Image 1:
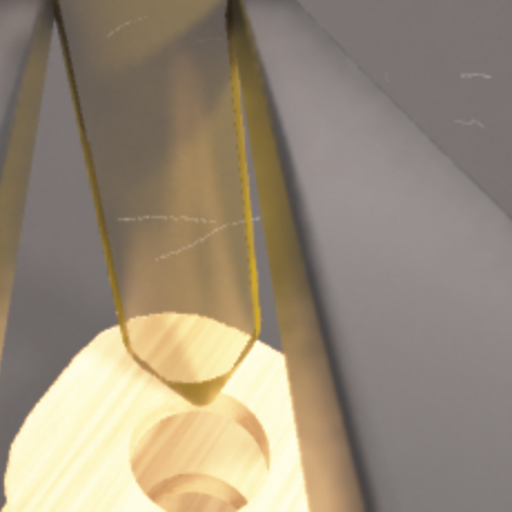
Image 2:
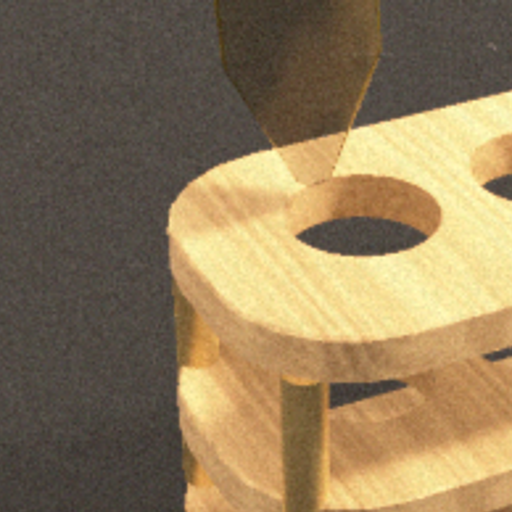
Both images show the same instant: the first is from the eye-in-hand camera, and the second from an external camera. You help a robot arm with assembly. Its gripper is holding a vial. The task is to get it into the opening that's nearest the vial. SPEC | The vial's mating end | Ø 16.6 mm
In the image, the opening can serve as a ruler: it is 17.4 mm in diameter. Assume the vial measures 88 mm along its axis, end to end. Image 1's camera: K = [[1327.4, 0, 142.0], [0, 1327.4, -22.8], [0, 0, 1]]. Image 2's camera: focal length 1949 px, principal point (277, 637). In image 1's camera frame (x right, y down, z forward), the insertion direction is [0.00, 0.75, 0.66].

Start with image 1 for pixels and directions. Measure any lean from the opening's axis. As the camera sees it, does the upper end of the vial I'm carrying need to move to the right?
Yes
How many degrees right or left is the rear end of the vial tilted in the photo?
7° left.
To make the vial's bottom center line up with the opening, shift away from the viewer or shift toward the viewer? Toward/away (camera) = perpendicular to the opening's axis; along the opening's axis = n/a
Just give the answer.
Toward
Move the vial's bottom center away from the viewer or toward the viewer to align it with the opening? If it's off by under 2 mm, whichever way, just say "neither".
Toward
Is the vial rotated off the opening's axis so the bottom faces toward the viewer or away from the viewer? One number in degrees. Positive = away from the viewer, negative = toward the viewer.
-1
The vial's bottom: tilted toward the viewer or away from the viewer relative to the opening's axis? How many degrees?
1 deg toward
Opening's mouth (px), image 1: (199, 451)
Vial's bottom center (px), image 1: (200, 392)
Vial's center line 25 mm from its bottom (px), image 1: (182, 267)
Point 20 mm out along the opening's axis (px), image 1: (204, 360)
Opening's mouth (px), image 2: (362, 214)
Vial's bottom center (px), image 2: (313, 174)
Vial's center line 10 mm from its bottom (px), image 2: (305, 93)
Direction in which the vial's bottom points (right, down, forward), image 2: [0.09, 0.68, 0.73]
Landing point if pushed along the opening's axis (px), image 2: (313, 198)
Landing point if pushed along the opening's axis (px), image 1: (200, 404)
